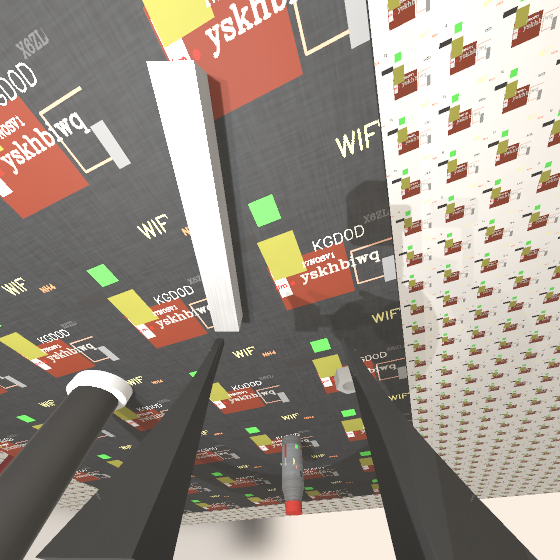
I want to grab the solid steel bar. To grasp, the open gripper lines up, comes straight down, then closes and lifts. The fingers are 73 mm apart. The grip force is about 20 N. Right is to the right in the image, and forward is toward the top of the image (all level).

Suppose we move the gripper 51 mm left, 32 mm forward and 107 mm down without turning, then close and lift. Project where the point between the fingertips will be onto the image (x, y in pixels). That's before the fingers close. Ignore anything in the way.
(229, 231)

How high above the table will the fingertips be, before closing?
9 mm

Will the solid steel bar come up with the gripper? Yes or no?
Yes

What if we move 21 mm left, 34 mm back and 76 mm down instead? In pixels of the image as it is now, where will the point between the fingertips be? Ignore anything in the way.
(261, 305)

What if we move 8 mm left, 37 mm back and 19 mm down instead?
(271, 353)

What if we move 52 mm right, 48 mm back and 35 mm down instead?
(341, 348)
